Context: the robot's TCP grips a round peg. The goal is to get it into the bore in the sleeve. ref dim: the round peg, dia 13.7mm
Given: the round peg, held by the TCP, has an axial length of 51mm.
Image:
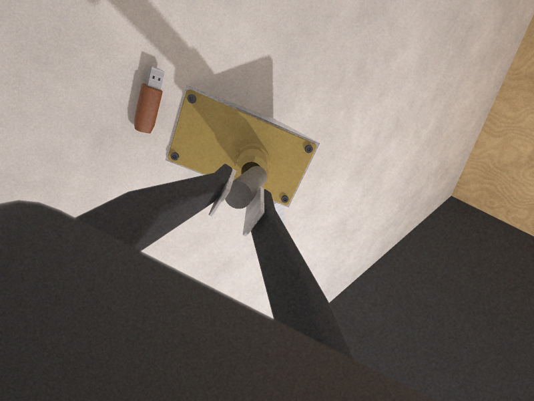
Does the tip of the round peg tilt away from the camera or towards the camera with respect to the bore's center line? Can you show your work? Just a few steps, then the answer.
Tip at [256, 176]
50 mm back along its center line: [238, 194]
If it were straight, that would be at [255, 206]
The difference has a component of 9.4 px towards the camera
At about 1.93 px/mm, that's 9.4 / 1.93 = 4.9 mm
Its rear end leans asin(4.9 / 50) = 6° that way, so its tip points away from the camera
So: Away
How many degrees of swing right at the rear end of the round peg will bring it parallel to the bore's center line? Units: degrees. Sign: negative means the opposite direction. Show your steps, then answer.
Tip at [256, 176]
50 mm back along its center line: [238, 194]
If it were straight, that would be at [255, 206]
The difference has a component of 18.0 px left
At about 2.09 px/mm, that's 18.0 / 2.09 = 8.6 mm
Its rear end leans asin(8.6 / 50) = 10° that way, so its tip points right
So: 10
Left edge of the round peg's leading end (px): [246, 175]
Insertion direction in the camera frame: [-0.02, -0.38, 0.93]
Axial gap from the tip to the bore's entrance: 4.7 mm
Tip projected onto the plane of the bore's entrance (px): [257, 174]
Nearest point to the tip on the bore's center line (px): [251, 174]
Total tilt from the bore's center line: 11°
